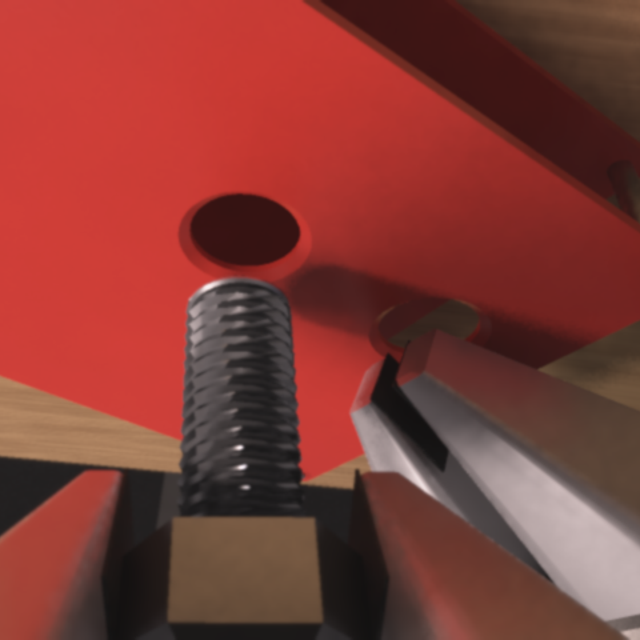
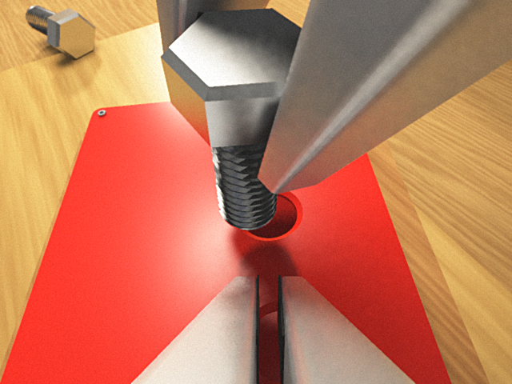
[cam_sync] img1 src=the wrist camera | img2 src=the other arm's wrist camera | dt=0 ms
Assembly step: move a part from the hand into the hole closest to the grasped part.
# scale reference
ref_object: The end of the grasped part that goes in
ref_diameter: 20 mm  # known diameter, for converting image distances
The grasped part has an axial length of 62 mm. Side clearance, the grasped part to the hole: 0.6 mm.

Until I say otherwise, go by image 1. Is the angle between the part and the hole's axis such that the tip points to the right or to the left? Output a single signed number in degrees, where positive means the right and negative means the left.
-5
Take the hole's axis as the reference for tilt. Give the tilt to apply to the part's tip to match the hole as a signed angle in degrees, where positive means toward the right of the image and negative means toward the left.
+5°
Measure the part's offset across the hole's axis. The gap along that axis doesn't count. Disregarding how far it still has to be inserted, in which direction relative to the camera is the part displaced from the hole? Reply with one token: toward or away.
away
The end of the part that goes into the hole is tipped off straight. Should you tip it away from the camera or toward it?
toward
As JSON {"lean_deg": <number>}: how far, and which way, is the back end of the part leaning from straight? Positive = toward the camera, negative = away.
{"lean_deg": 2}
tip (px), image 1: (238, 307)
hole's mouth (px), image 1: (244, 241)
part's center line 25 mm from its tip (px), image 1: (240, 423)
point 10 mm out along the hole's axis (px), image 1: (240, 282)
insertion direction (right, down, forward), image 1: [0.10, -0.80, 0.59]
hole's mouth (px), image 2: (268, 211)
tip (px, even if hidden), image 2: (248, 207)
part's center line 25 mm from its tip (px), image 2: (247, 159)
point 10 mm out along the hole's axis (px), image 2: (267, 194)
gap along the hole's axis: 9.4 mm
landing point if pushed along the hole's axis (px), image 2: (250, 223)
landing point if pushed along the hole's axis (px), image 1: (242, 270)
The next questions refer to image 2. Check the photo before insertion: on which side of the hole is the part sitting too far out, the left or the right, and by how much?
The left, 7.1 mm
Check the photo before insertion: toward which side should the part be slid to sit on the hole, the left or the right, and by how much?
The right, 7.1 mm
